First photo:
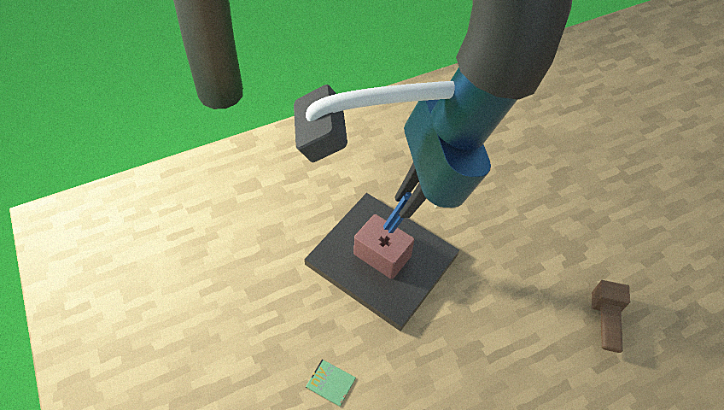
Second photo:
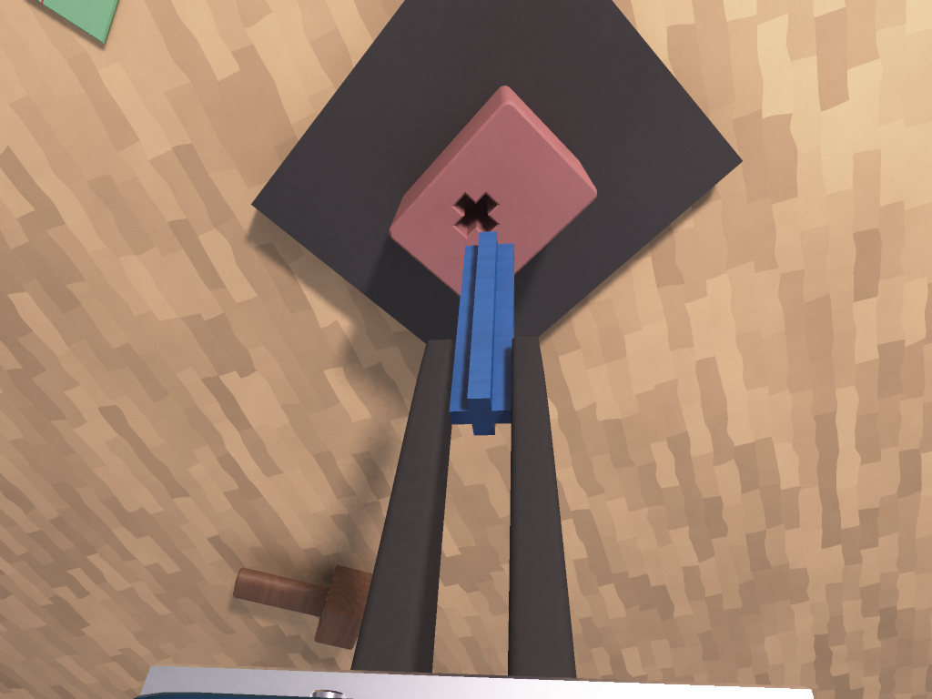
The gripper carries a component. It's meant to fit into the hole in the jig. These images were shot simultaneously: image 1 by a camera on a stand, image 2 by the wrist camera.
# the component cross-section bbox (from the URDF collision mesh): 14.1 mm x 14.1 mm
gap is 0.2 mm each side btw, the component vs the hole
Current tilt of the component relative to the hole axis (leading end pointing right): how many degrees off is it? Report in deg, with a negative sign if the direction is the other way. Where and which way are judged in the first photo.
-17
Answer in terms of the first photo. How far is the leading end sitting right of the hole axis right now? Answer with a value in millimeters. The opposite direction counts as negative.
3
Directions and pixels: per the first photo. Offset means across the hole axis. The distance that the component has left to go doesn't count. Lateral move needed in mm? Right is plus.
-3 mm
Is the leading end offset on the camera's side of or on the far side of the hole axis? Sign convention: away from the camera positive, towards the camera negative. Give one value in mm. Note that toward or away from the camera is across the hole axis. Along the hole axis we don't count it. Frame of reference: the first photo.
5
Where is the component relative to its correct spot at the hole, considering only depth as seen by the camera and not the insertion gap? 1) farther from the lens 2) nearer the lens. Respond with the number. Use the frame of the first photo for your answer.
1
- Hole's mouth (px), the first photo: (385, 241)
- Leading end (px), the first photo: (389, 227)
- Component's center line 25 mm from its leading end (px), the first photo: (397, 215)
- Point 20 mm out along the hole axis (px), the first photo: (386, 231)
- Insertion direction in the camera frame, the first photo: [-0.02, 0.57, 0.82]
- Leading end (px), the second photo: (490, 251)
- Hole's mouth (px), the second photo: (476, 215)
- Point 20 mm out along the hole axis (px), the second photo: (475, 237)
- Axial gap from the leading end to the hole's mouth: 21 mm
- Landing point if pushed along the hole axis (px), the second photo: (489, 228)
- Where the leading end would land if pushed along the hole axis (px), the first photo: (388, 237)
